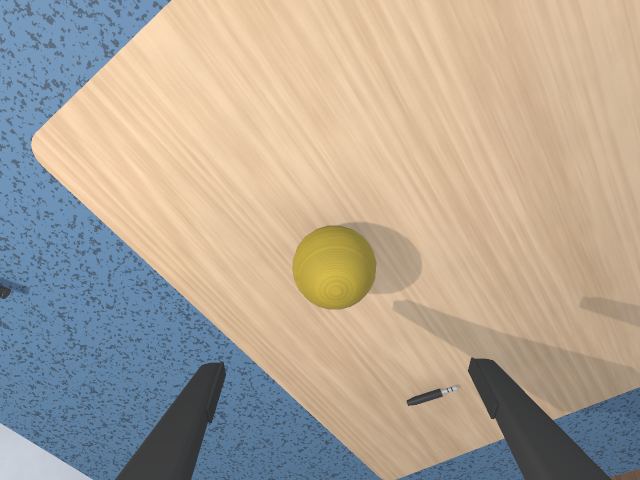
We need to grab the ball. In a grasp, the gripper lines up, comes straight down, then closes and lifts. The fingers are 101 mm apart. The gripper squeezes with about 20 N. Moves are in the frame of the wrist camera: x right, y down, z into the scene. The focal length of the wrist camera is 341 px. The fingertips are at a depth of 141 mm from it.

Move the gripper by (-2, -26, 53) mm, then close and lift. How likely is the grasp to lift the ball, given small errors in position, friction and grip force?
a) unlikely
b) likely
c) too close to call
a

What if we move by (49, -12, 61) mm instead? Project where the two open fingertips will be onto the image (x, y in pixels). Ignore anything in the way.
(336, 308) and (507, 305)

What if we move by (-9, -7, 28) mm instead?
(222, 333) and (427, 330)

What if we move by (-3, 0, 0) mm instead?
(218, 367) and (462, 364)
